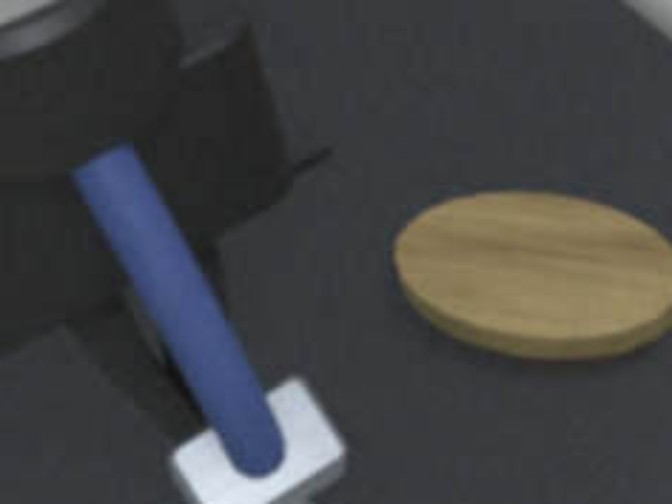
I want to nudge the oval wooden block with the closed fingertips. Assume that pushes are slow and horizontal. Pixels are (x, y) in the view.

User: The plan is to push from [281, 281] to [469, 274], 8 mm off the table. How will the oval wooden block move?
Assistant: It slides along with almost no turn.
